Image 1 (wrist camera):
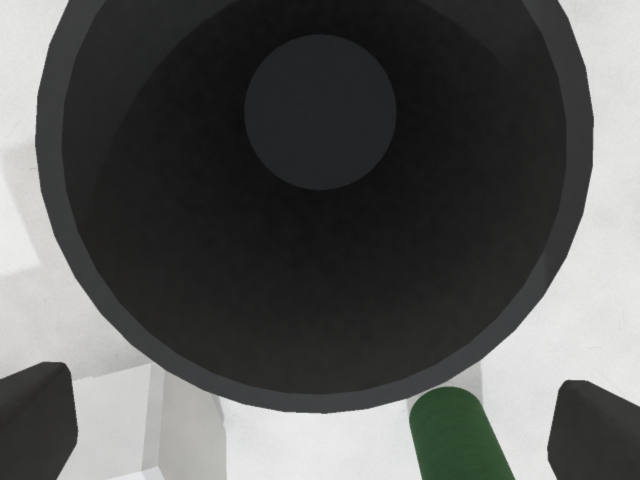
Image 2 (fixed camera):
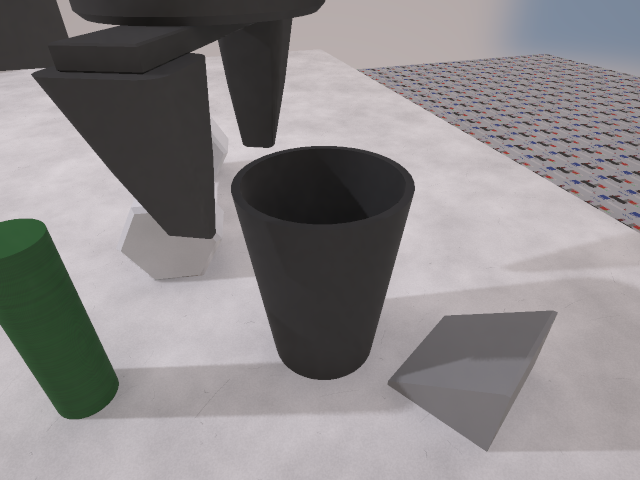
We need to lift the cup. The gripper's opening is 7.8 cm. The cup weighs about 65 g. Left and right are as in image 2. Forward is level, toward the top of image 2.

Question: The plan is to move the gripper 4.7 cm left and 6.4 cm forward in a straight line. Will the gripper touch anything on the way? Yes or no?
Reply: No
